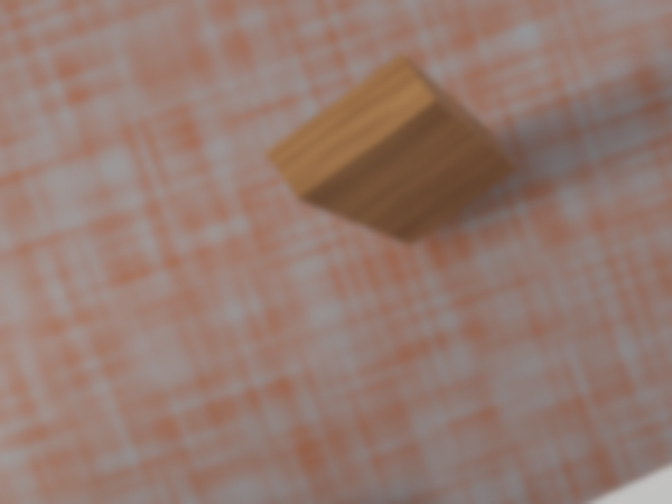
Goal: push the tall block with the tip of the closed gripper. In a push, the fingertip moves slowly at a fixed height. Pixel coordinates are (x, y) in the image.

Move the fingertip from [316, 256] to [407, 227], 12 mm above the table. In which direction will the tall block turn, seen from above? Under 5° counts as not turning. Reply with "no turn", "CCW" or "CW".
CCW
